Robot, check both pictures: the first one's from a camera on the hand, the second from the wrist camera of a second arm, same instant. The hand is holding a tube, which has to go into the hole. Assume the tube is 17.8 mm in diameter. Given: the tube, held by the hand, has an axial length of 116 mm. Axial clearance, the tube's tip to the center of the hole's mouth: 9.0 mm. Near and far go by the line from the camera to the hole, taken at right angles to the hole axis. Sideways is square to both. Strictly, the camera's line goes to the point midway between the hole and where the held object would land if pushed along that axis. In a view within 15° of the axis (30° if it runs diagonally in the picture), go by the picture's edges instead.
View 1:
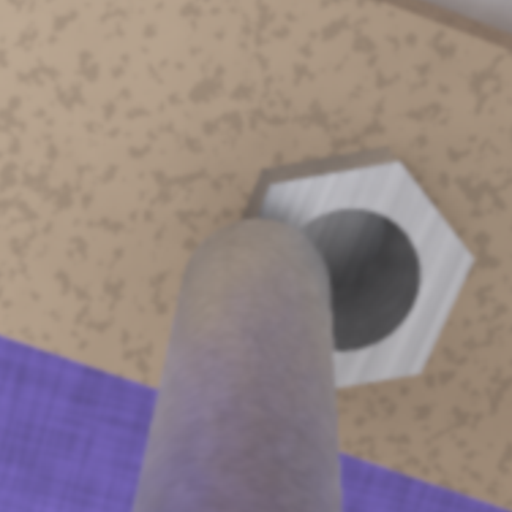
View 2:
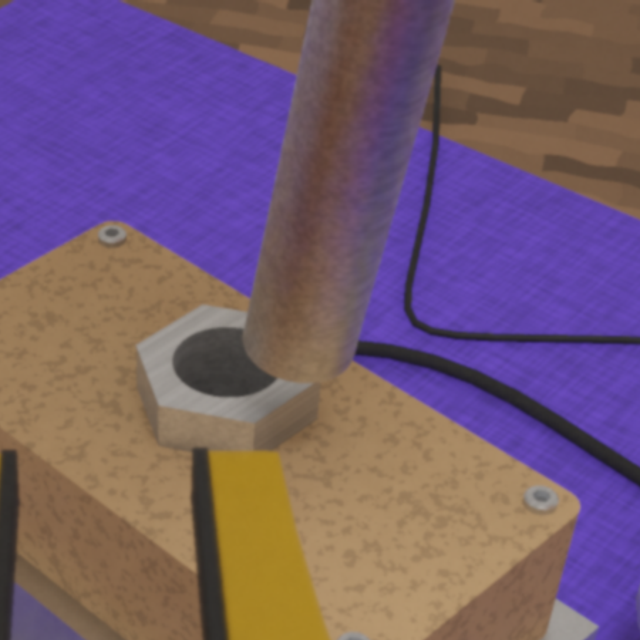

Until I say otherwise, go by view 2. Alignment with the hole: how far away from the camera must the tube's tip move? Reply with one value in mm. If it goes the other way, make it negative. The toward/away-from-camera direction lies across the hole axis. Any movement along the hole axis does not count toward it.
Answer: 5.6
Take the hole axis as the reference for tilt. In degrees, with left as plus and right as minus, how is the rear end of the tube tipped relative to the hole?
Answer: -7°
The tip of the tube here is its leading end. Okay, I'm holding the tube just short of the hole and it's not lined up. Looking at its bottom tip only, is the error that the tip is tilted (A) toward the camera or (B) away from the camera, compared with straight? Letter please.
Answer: B
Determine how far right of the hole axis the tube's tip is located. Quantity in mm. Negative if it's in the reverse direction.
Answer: 11.2
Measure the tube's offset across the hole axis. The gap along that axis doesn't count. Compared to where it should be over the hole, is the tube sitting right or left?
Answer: right
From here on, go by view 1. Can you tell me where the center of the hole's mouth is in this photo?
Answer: (347, 281)
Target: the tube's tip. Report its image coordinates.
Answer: (255, 292)
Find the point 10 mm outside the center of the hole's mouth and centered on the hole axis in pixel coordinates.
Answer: (359, 303)
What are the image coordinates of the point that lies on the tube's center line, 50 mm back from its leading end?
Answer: (245, 419)
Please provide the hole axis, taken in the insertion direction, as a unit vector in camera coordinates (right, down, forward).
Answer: [0.00, -0.43, 0.90]
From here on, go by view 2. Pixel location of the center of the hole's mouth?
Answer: (227, 361)
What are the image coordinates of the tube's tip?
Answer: (298, 343)
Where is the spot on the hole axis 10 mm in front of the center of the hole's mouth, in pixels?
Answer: (229, 313)
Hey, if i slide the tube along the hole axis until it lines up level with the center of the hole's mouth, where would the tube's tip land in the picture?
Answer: (294, 387)
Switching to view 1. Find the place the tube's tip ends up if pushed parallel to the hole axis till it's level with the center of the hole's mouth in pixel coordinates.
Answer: (247, 272)
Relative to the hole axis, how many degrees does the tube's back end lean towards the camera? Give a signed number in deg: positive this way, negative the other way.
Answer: 5
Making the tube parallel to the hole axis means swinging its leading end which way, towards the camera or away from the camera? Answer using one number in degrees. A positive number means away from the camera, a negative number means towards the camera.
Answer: -5
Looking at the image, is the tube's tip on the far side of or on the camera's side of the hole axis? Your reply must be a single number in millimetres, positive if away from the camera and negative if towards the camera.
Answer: -6.9
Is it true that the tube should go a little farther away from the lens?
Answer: Yes
